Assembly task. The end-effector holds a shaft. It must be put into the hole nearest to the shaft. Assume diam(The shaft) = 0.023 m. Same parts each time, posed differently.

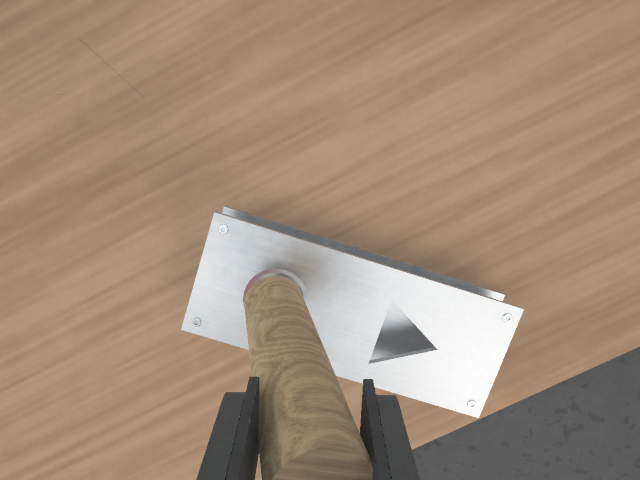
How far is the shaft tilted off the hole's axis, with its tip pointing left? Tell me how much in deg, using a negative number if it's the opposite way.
12
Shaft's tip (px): [273, 303]
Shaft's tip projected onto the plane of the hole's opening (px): [276, 294]

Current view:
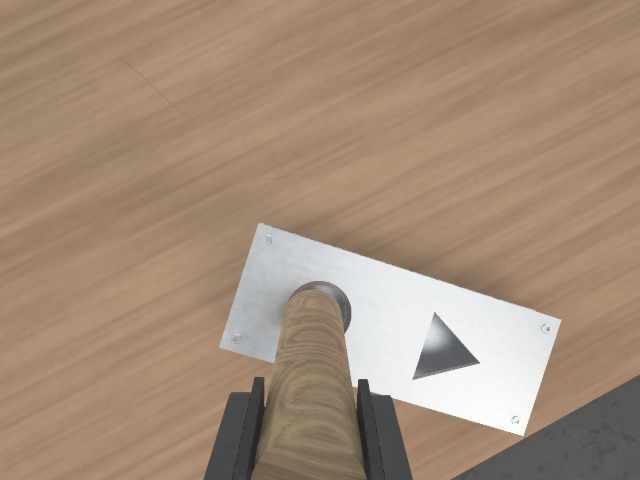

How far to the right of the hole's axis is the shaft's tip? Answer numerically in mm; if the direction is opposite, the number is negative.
-2.7

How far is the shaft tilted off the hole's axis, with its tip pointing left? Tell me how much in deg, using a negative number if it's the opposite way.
-5
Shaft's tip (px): [312, 317]
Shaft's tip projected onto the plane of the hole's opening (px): [311, 315]

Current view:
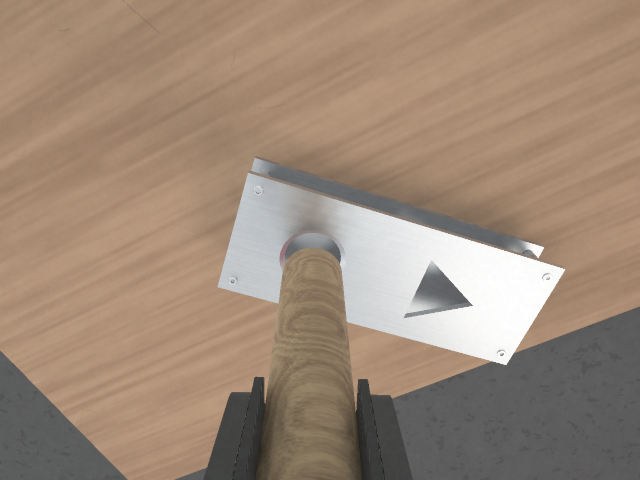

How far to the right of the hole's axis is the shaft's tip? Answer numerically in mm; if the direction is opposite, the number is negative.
0.0

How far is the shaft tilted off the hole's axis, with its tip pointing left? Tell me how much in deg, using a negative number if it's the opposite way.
0
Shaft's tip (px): [312, 274]
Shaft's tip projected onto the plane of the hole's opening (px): [312, 260]

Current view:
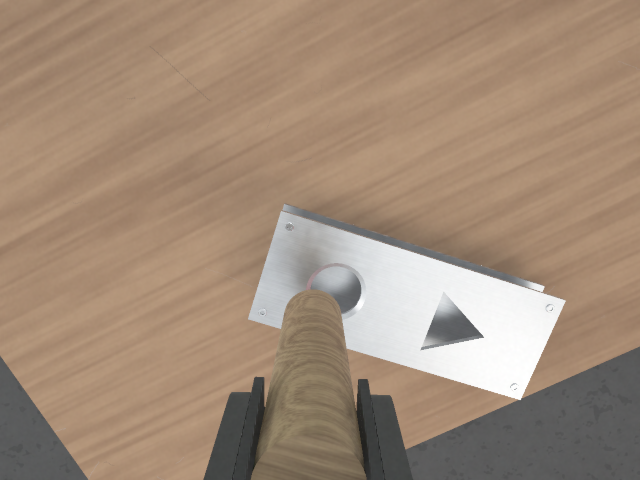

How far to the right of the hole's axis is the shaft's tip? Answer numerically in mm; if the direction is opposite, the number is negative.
-10.4

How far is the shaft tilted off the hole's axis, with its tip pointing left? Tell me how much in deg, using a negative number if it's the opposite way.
0
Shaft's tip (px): [312, 317]
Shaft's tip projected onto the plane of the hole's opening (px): [313, 295]

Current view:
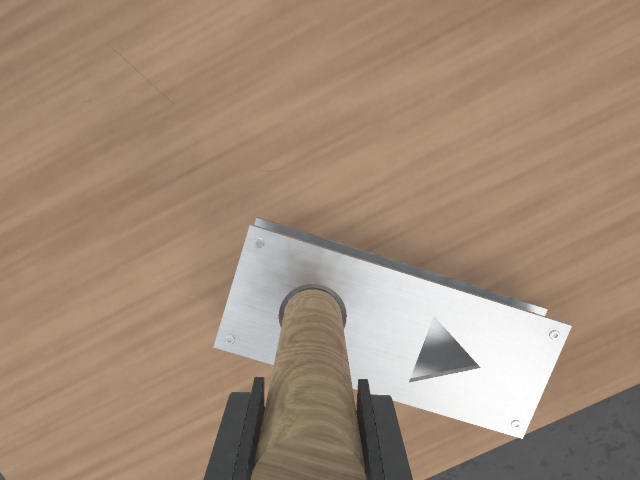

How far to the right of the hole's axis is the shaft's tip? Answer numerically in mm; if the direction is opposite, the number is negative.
0.0

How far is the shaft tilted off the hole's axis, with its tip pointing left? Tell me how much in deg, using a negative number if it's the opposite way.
0
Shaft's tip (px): [312, 317]
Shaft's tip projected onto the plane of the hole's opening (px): [312, 316]

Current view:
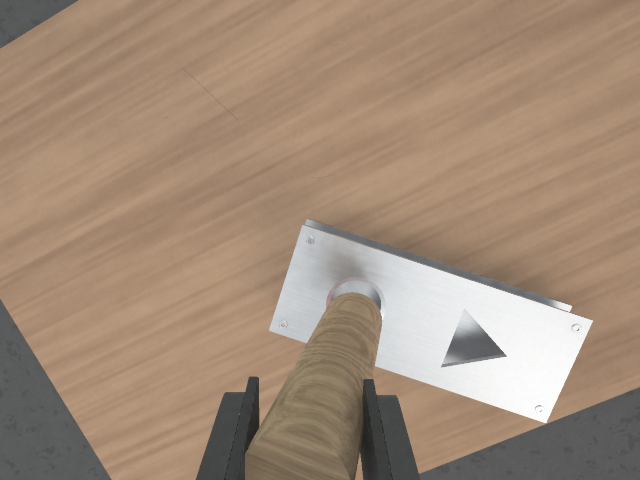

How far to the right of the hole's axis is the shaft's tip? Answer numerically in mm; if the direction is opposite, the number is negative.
-1.1

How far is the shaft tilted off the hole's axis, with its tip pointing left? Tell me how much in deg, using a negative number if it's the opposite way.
-7
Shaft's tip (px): [353, 320]
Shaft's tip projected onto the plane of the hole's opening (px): [353, 299]

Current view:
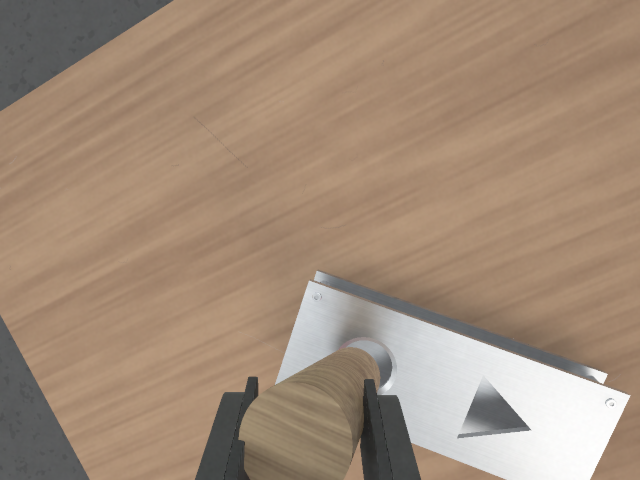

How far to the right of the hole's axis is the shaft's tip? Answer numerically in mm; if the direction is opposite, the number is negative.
-4.8

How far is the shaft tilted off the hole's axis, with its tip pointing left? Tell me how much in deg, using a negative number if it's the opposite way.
-4
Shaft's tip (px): [351, 376]
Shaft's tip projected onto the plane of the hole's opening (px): [354, 362]

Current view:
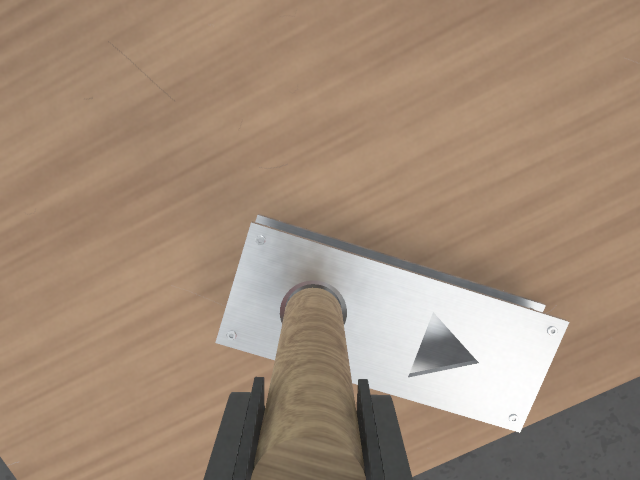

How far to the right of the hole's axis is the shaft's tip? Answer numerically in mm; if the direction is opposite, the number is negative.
0.0

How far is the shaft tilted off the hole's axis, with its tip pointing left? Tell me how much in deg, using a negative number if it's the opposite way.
0
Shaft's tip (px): [313, 315]
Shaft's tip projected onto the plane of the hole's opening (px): [313, 312]
